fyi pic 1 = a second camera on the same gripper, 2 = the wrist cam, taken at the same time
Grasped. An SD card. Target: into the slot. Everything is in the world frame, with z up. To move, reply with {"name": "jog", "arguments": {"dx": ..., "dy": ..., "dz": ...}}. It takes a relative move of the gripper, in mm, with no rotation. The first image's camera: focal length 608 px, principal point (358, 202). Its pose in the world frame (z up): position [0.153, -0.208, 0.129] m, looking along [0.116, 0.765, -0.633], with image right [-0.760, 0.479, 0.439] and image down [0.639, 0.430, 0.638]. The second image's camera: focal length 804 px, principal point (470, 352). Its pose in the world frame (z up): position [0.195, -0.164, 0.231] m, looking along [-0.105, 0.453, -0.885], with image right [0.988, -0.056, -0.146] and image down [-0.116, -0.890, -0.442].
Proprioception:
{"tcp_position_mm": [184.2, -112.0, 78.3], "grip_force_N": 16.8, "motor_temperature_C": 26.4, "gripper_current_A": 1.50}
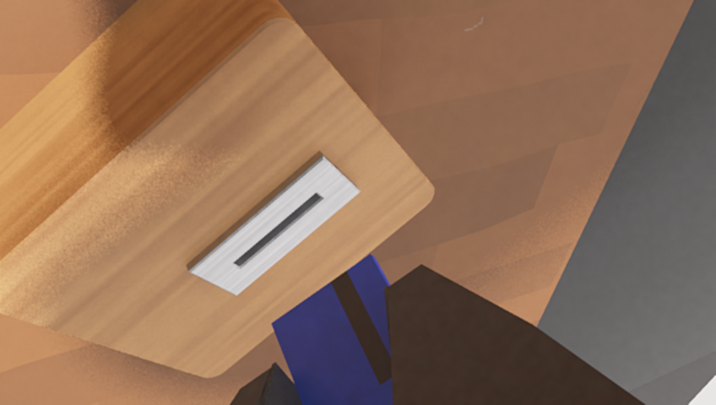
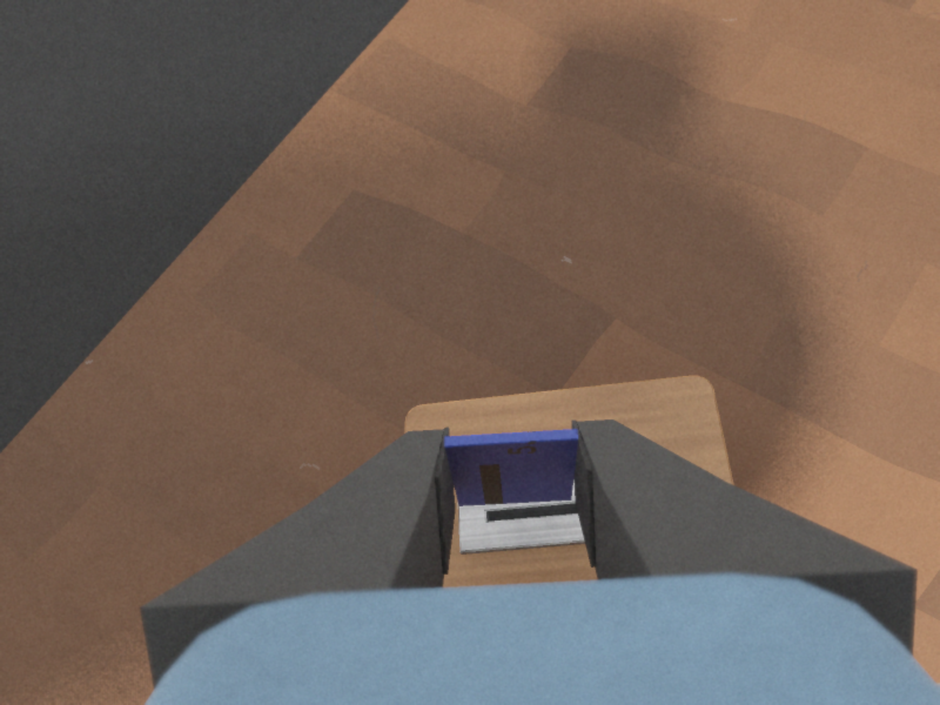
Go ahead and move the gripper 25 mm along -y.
{"name": "jog", "arguments": {"dx": 0.0, "dy": -25.0, "dz": 0.0}}
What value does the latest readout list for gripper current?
1.50 A
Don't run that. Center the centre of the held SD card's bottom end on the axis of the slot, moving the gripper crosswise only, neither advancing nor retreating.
{"name": "jog", "arguments": {"dx": 3.4, "dy": 2.9, "dz": 0.0}}
